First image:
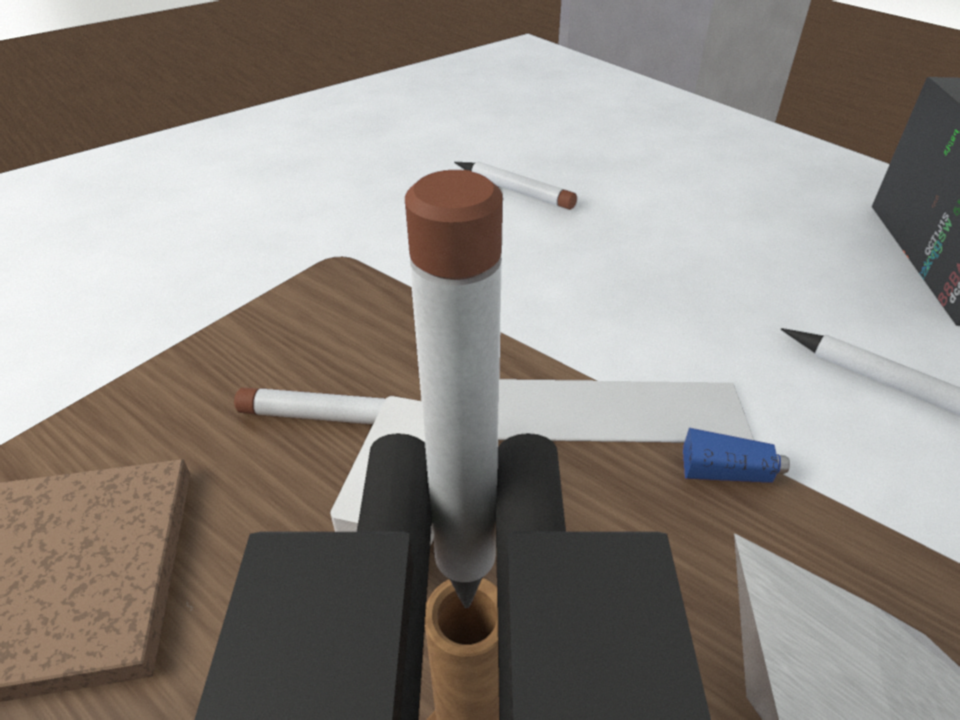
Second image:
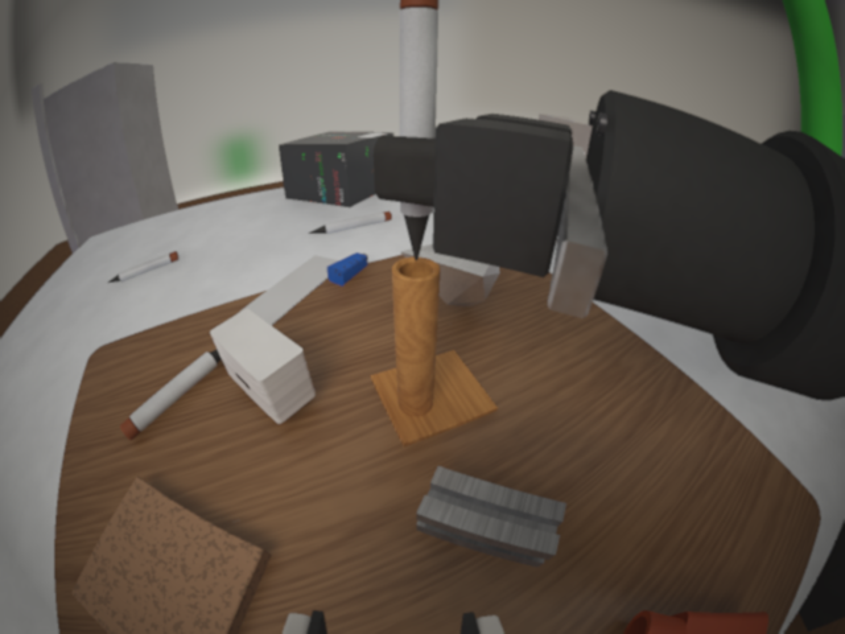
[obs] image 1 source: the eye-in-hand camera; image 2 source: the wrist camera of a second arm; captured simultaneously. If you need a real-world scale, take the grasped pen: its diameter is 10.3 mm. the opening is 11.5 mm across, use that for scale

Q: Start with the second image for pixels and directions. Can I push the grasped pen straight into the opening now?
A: Yes. It's lined up and straight, so push it straight in.
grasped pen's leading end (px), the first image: (466, 605)
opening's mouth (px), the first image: (467, 613)
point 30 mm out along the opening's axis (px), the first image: (464, 521)
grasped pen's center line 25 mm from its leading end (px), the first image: (464, 529)
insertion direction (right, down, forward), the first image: [0.00, 0.75, 0.67]
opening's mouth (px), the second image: (416, 267)
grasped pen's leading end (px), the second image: (416, 260)
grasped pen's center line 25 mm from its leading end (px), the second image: (416, 187)
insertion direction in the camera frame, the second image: [-0.01, 0.79, 0.61]
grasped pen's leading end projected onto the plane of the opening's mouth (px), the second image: (416, 267)
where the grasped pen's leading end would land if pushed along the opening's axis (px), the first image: (467, 613)
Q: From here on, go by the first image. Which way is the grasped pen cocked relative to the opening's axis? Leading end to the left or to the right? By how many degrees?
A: 0°
